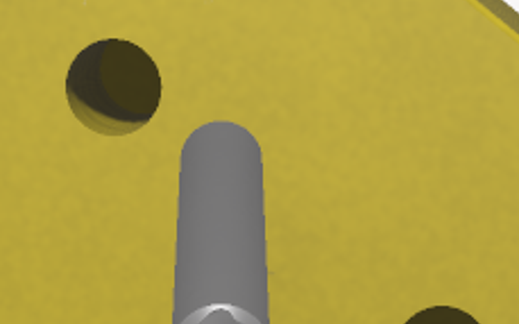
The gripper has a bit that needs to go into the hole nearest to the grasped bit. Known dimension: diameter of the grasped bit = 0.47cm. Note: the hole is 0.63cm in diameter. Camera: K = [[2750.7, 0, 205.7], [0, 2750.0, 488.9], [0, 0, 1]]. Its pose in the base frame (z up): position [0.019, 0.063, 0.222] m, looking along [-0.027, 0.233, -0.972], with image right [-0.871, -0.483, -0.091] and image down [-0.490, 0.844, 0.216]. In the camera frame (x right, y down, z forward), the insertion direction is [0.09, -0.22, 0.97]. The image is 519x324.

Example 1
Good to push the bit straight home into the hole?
Not yet. Tilt the bit's back end 5 degrees to the left and 11 degrees toward the top of the picture, pivoting on its leading end. Shift the bit 0.0088 m to the left and 0.0024 m toward the top of the picture. Then push it straight in.
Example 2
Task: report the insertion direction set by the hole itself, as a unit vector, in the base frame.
[0.00, 0.00, -1.00]
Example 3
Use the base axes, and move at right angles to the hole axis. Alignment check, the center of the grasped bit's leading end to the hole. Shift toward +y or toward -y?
+y
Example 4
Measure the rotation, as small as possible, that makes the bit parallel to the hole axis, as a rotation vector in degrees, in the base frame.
[8, 10, 0]
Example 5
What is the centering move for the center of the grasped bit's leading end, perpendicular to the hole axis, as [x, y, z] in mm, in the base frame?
[8.9, 2.1, 0.0]
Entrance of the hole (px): (113, 87)
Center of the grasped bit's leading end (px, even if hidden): (221, 158)
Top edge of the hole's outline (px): (113, 38)
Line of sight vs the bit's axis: 17 degrees
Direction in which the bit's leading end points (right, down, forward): [0.01, -0.40, 0.91]
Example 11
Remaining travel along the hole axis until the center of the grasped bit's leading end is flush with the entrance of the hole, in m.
Hard to tell when looking along the axis: probably 0.0180 to 0.0370 m. A side view would help.
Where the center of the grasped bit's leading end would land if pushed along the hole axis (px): (248, 126)
